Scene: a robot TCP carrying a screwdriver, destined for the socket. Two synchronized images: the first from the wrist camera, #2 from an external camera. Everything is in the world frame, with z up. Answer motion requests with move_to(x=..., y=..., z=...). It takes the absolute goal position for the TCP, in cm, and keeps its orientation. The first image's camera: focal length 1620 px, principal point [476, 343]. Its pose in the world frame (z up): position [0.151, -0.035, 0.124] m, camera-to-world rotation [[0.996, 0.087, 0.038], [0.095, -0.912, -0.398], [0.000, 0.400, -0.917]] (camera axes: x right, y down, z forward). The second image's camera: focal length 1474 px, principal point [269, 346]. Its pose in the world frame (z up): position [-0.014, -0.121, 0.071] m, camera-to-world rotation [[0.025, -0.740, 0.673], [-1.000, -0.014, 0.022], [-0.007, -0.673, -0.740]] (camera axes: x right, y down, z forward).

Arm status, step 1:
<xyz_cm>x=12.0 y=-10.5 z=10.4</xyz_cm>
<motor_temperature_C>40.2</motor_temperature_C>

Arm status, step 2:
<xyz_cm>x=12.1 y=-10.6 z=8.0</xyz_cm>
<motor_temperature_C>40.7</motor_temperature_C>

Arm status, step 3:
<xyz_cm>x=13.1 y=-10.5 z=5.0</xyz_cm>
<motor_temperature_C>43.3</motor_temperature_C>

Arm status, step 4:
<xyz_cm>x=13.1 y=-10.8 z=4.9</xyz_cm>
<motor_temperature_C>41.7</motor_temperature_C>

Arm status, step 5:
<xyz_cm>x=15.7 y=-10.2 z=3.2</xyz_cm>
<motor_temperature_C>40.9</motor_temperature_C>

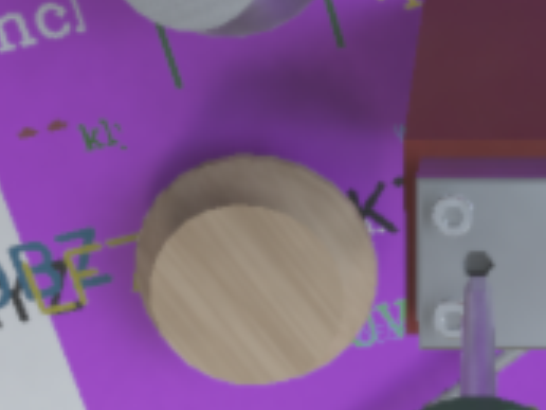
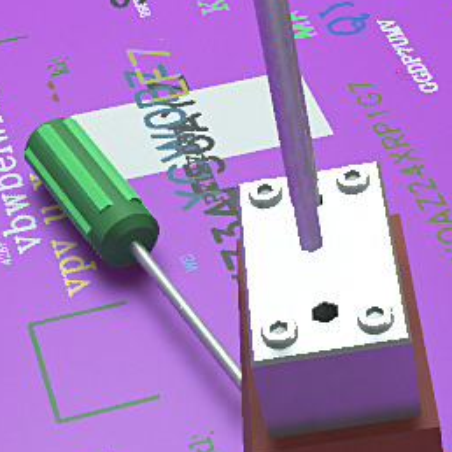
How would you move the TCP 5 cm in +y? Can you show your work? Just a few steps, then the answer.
Now at x=15.7 y=-10.2 z=3.2
Move by x=0.0 y=5.0 z=0.0
x: 15.7 + 0.0 = 15.7
y: -10.2 + 5.0 = -5.2
z: 3.2 + 0.0 = 3.2
Final answer: move_to(x=15.7, y=-5.2, z=3.2)

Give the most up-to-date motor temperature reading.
40.9 C

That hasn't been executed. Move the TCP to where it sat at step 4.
move_to(x=13.1, y=-10.8, z=4.9)
